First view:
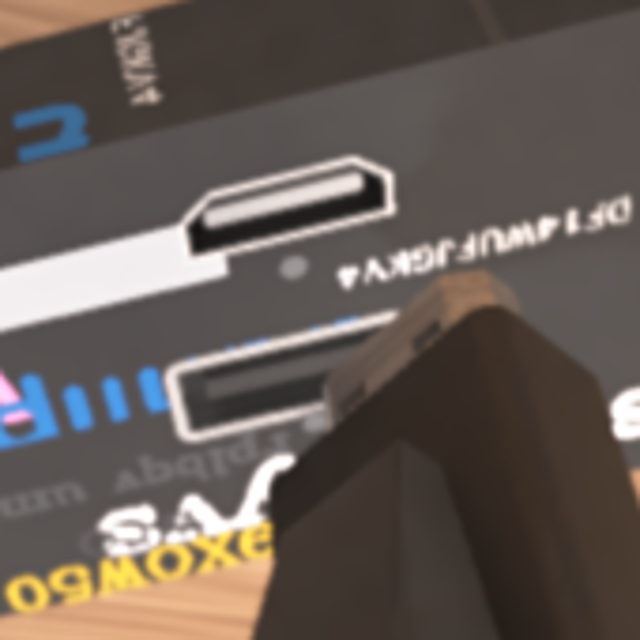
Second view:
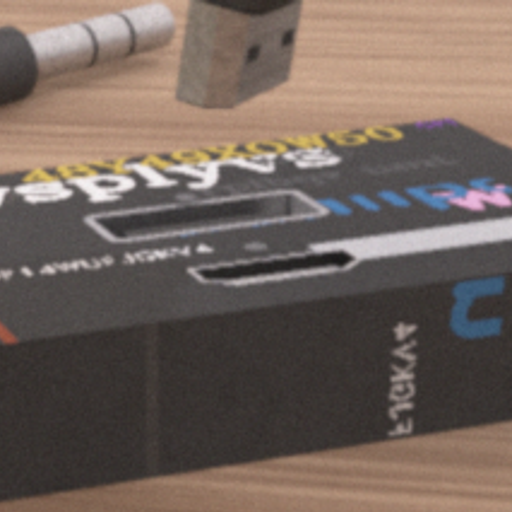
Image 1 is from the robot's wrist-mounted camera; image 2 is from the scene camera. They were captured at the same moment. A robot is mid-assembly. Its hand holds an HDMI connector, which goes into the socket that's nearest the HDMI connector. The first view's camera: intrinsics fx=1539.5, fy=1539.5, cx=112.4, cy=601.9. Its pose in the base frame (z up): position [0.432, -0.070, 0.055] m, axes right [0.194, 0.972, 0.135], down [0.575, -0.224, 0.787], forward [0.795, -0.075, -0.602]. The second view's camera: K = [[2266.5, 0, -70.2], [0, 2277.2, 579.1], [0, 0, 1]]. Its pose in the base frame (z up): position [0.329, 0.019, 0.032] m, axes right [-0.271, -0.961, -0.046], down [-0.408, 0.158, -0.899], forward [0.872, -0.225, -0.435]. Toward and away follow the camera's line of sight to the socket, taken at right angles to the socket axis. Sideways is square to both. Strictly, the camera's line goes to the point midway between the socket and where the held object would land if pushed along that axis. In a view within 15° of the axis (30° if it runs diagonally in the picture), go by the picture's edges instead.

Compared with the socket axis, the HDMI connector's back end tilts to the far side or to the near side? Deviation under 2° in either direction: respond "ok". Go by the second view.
Near side
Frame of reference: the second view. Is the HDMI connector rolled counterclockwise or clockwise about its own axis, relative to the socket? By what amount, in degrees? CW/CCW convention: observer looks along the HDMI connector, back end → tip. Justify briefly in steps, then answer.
Across its tip, its midline runs from (214, 81) to (262, 95)
Matched to the socket, that would run from (228, 79) to (248, 98)
So it's rolled about 40° counterclockwise
Answer: Counterclockwise, 40°
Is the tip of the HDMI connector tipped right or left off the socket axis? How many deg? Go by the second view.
Left, 8°
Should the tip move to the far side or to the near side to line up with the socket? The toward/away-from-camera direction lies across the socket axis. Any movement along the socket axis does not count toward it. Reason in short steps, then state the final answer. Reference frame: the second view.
The second view: tip at (238, 88), socket at (279, 268)
The first view: tip at (405, 343), socket at (285, 207)
Let g be the gap along the axis, d the offset away from the second view's camera, and s the offset to the right in the second view
s ≈ -3.7 mm
In the second view it looks 14.8 mm out along the axis: 0.95 g + 0.31 d = 14.8
In the first view it looks 4.5 mm across the axis (right is positive): -0.52 d - 0.85 s = 4.5
Solving: g = 16.4 mm, d = -2.6 mm
Answer: Far side
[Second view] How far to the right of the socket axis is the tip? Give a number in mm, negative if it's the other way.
-3.7
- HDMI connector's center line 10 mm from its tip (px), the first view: (428, 447)
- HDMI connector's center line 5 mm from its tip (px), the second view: (247, 30)
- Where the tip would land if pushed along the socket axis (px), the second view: (235, 277)
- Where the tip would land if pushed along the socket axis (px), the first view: (346, 182)
